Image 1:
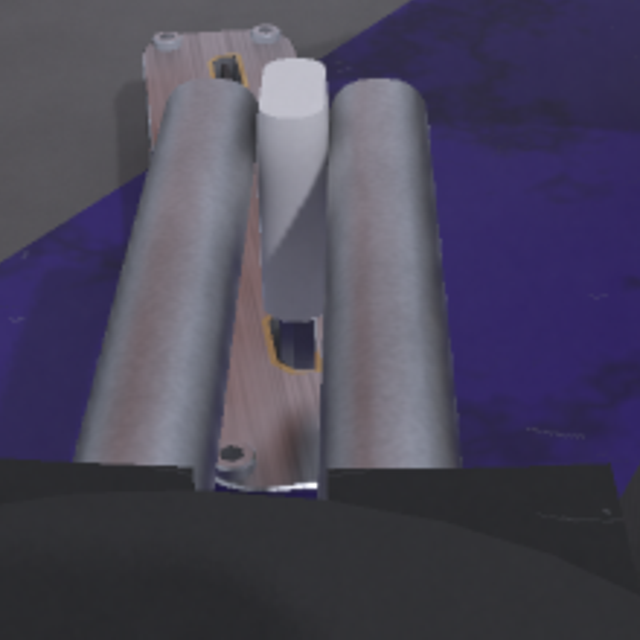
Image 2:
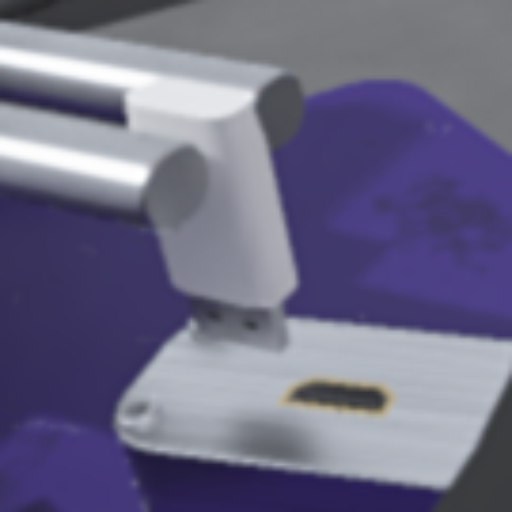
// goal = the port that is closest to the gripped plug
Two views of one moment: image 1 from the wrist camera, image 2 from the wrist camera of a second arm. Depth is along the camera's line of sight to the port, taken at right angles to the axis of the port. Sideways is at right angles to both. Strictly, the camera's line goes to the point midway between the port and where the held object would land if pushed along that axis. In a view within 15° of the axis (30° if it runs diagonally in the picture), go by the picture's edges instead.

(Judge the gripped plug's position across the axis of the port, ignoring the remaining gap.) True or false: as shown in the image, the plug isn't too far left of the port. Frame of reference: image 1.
True

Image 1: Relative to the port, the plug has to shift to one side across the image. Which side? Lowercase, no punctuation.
left

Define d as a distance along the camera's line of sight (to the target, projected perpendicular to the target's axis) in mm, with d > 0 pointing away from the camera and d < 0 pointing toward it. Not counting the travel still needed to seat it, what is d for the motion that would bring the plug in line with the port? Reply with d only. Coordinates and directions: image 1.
12.4

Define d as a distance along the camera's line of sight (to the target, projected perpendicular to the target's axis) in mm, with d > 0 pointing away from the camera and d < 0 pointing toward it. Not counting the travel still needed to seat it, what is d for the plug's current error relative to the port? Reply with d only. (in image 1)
-12.4

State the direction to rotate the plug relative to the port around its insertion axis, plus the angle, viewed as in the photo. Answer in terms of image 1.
counterclockwise, 10°

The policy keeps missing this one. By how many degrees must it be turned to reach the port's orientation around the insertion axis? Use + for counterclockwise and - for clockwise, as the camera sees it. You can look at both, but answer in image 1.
10°
